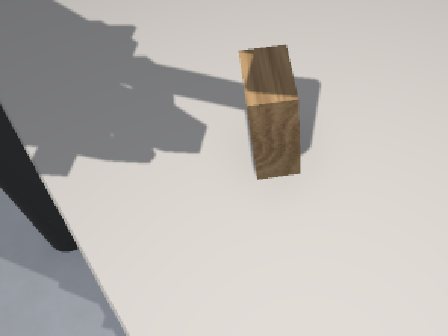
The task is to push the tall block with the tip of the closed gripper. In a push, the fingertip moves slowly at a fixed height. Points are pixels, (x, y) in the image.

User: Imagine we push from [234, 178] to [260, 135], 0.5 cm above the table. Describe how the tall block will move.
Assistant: It slides, and turns clockwise by about 15° (seen from above).
